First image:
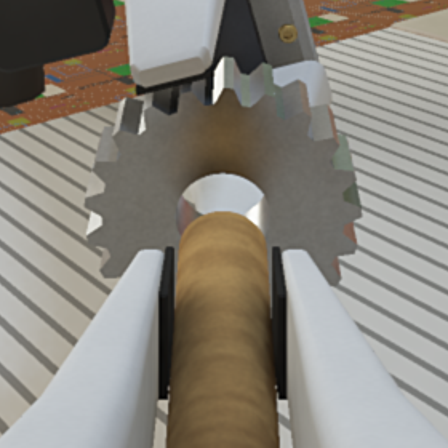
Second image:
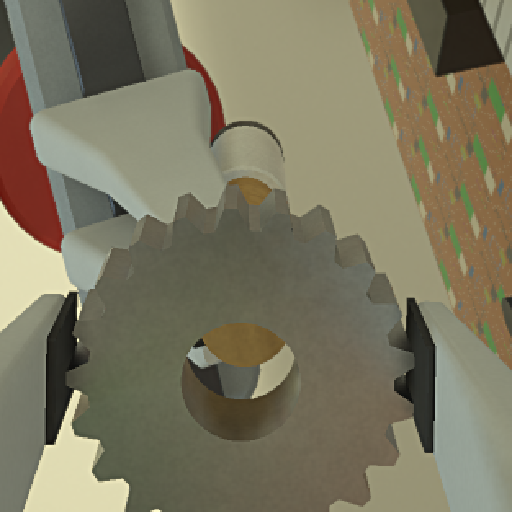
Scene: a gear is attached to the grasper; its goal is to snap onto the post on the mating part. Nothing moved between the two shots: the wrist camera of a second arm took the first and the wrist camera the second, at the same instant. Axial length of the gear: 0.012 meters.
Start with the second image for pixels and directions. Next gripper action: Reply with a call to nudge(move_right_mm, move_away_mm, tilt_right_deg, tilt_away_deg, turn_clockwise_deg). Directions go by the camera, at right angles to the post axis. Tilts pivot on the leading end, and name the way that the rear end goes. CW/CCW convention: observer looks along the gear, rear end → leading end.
nudge(0.5, -0.1, 0, 0, 0)

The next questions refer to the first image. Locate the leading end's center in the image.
[222, 217]

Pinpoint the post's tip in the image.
[222, 250]

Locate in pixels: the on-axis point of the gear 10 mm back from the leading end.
[223, 185]

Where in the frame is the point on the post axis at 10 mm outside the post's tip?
[222, 215]

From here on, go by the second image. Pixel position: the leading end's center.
[241, 344]

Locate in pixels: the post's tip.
[244, 321]

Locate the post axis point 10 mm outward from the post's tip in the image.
[244, 347]

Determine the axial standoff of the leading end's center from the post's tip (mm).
8.6

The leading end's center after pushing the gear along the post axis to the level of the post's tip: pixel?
[241, 322]

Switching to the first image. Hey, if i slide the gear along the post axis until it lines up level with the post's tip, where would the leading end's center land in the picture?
[222, 247]
